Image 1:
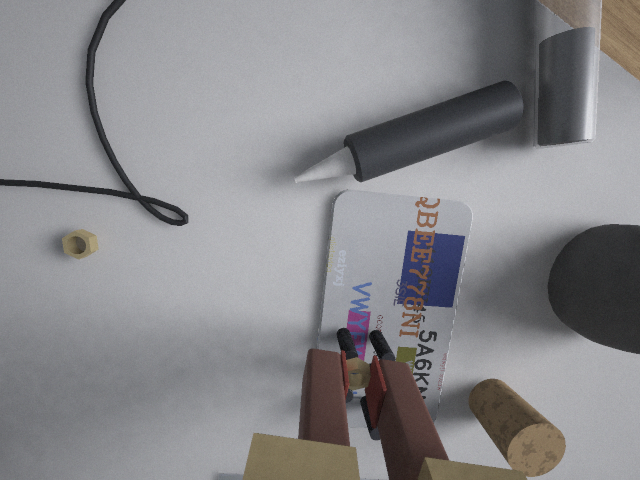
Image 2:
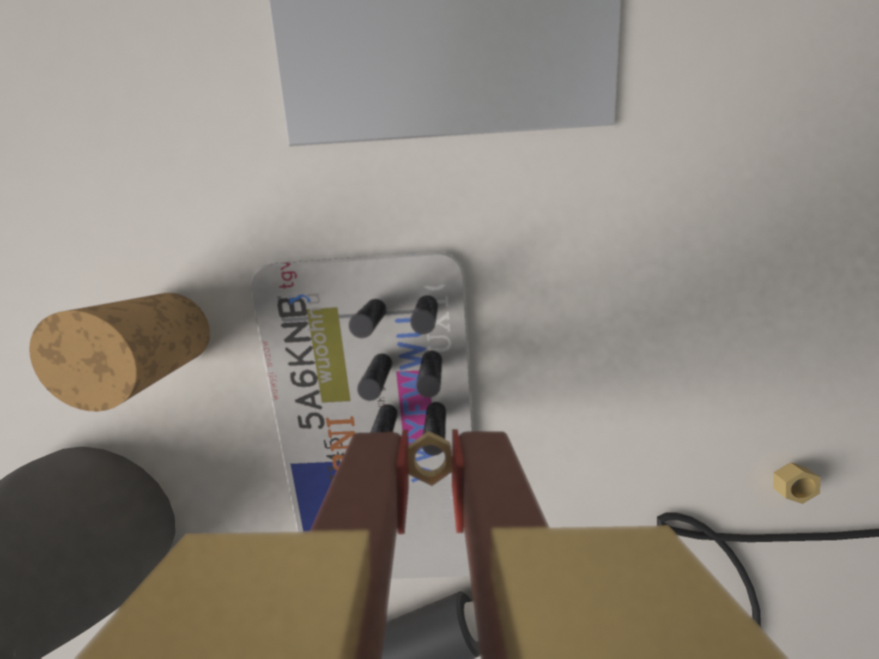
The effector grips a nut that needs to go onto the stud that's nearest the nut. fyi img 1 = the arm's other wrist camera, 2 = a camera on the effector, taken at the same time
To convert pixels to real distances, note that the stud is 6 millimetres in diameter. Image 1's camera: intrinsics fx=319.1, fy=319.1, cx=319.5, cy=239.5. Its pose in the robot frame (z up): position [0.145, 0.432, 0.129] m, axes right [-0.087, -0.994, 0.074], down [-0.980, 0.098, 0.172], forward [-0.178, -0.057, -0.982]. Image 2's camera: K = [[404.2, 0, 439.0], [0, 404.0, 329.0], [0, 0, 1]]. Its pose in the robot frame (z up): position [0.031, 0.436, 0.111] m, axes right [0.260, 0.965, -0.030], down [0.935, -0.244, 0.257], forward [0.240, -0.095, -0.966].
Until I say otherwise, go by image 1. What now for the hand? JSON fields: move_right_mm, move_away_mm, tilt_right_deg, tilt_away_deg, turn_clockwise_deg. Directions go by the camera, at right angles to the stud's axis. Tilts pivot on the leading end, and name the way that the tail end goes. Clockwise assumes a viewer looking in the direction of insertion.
{"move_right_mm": -0.2, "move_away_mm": -0.8, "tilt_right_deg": 11, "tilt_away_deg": -15, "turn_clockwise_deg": 0}
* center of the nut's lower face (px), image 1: (354, 367)
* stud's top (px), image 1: (350, 358)
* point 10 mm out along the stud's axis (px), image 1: (355, 374)
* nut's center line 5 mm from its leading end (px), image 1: (355, 379)
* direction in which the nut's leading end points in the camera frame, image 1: [0.04, -0.46, 0.89]
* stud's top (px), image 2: (433, 445)
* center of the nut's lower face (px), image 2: (430, 455)
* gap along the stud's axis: 5 mm
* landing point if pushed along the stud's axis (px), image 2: (431, 443)
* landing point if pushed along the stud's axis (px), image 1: (351, 359)

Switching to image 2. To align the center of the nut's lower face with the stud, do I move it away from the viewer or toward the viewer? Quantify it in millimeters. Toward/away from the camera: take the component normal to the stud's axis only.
away, 1 mm
